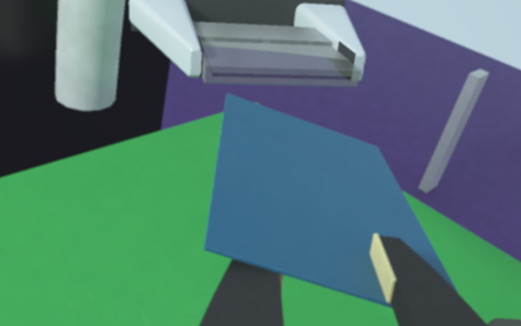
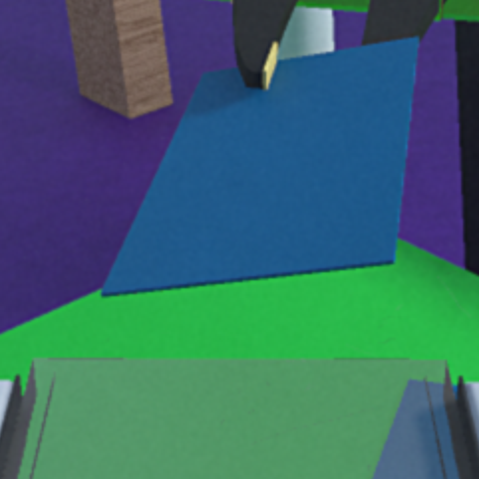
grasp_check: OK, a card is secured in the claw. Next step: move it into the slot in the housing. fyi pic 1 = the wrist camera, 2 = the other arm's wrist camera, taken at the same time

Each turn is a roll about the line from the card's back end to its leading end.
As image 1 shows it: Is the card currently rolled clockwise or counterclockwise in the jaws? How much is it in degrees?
clockwise, 16 degrees
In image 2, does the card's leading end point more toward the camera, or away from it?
toward
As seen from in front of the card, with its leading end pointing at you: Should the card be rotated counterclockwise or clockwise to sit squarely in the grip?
clockwise
